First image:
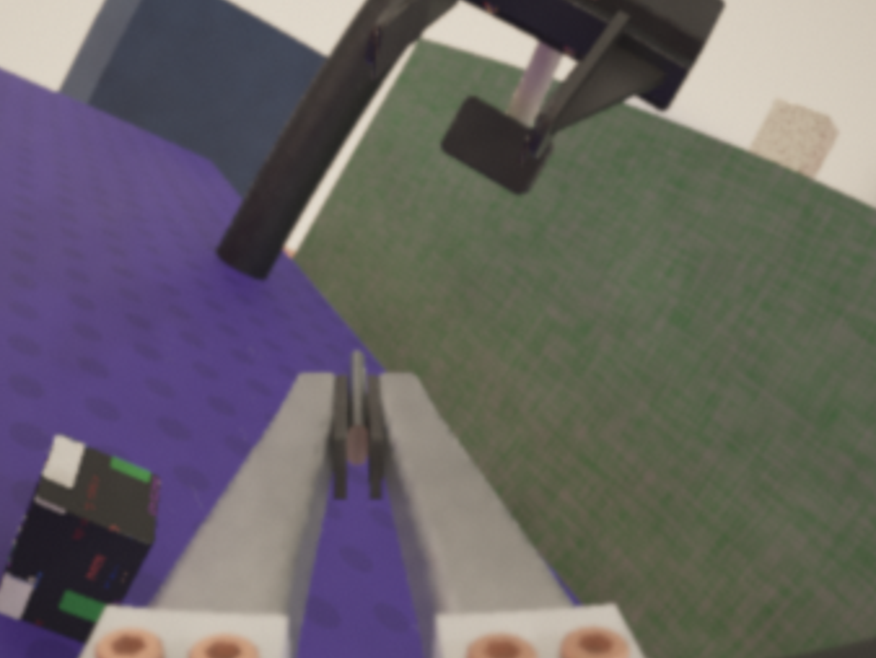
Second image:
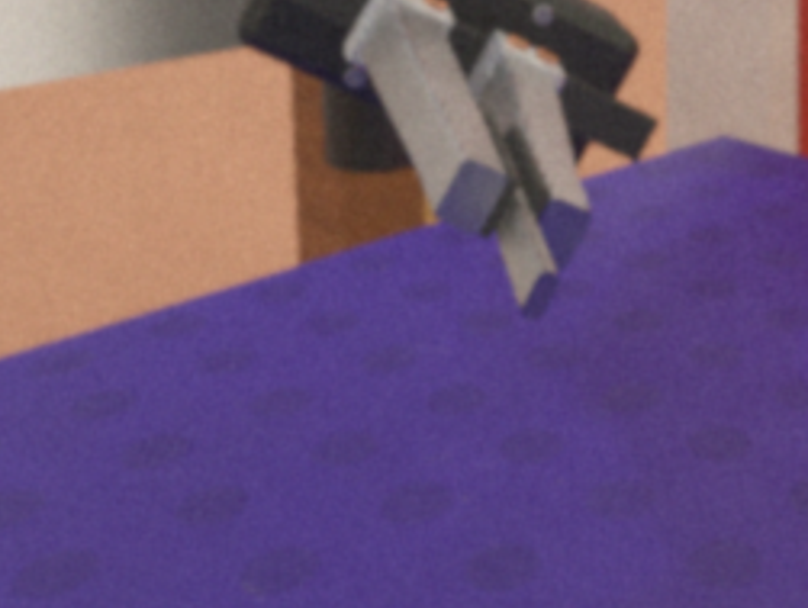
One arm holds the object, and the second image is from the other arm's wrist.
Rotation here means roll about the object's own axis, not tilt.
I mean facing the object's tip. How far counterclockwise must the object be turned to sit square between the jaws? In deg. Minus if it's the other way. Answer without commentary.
-2
